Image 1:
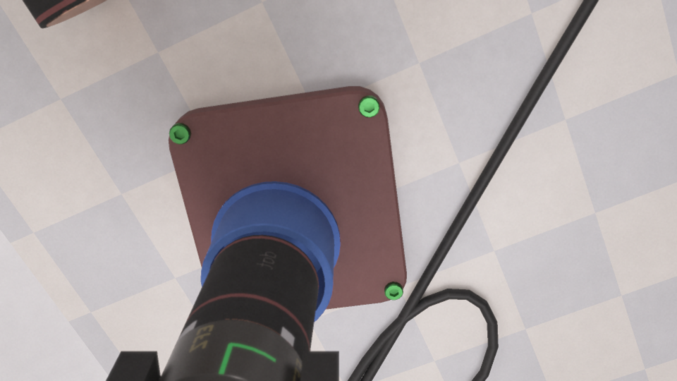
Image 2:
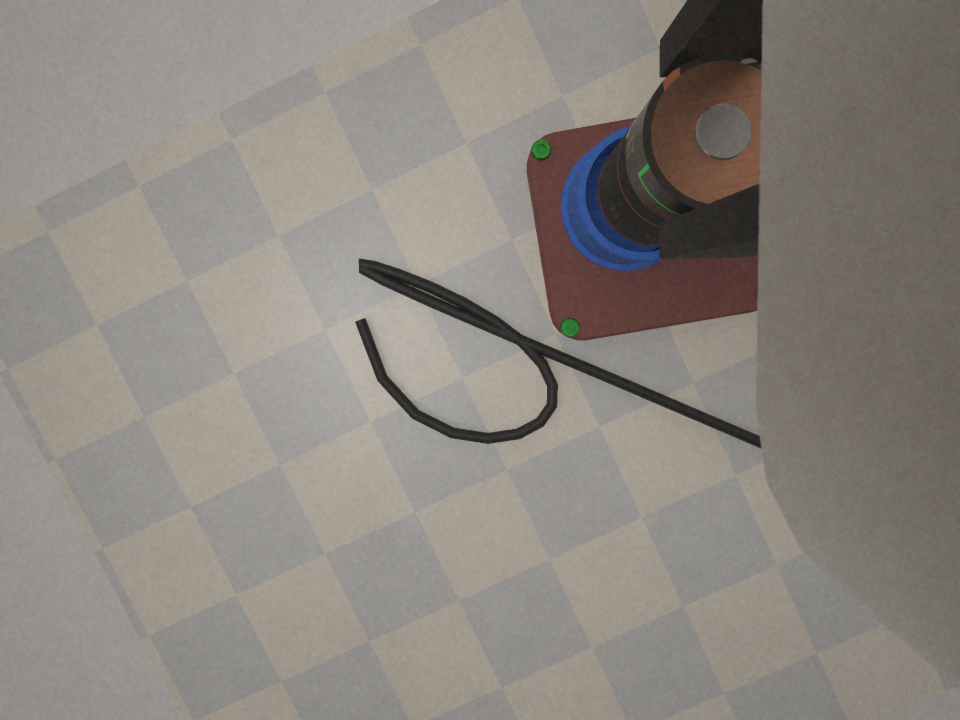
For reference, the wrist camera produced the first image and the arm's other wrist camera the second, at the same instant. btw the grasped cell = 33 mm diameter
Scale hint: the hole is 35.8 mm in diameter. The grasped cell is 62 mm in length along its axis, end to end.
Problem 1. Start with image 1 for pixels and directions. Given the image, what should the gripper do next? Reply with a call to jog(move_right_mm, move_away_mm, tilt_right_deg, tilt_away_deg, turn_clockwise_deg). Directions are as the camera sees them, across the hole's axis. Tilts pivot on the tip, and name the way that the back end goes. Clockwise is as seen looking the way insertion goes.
jog(0.7, 1.7, 2, -1, 0)
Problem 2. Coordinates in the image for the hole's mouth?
(266, 283)
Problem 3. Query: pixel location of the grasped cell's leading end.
(264, 282)
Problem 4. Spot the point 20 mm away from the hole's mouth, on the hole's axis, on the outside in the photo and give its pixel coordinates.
(258, 322)
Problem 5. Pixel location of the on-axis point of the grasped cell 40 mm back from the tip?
(238, 370)
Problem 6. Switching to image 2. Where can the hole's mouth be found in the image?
(644, 192)
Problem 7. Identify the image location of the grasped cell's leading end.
(652, 190)
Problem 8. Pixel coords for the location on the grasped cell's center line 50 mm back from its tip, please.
(705, 146)
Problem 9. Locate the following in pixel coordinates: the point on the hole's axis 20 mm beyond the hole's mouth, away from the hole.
(661, 180)
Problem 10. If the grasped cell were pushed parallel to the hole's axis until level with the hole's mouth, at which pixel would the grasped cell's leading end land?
(650, 191)
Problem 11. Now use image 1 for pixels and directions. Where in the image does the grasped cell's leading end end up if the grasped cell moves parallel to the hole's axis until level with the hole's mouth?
(265, 278)
